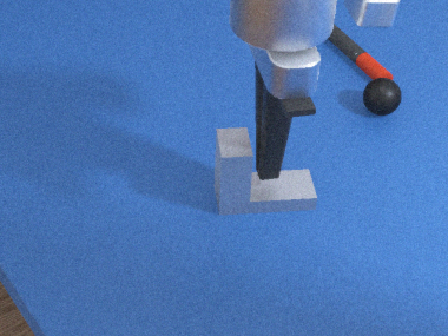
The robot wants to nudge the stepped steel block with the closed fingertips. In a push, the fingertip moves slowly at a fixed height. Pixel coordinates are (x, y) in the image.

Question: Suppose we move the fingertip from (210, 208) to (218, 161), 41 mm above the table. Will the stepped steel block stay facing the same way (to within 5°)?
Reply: No
